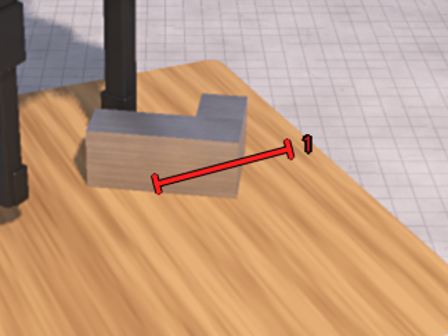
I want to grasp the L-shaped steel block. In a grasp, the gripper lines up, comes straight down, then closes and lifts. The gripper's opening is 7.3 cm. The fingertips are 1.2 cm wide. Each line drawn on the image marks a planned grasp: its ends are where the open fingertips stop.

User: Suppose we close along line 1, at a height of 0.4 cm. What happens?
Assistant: A finger hits the L-shaped steel block on the way in.
